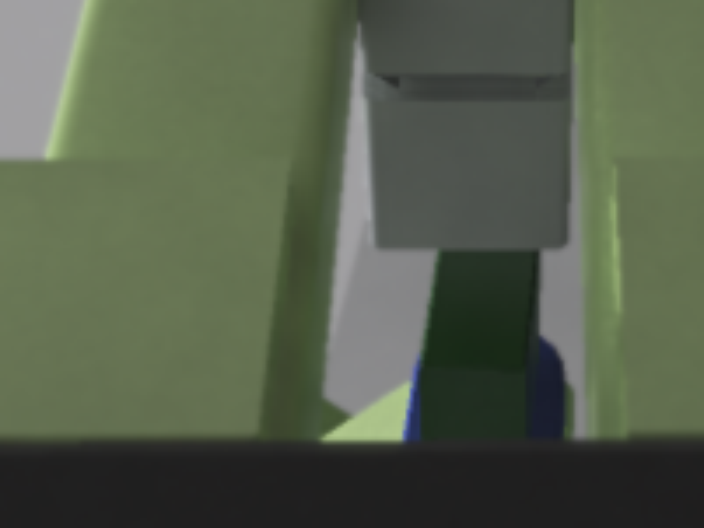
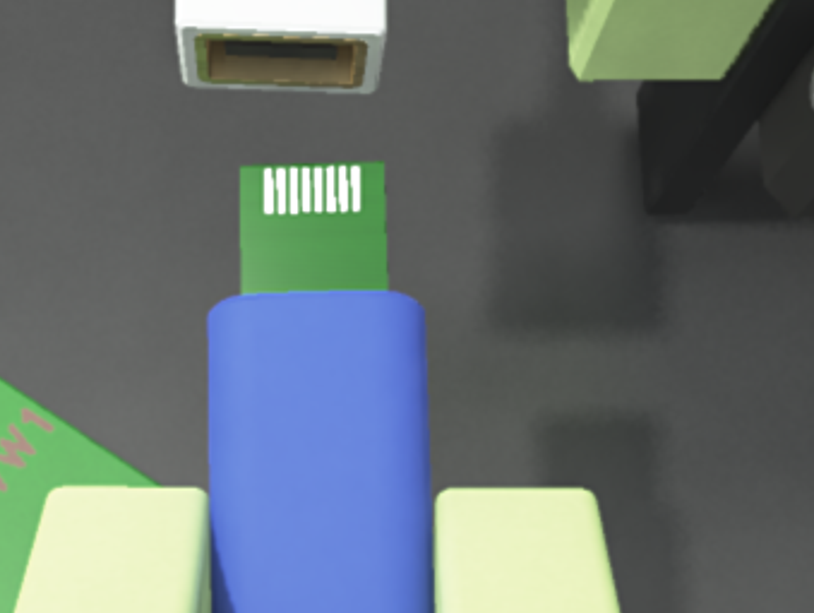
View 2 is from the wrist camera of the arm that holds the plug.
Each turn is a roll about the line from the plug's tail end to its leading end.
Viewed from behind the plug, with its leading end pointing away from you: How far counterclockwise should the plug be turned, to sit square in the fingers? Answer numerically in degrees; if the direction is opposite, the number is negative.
-2
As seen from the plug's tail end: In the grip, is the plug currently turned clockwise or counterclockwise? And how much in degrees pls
2° counterclockwise
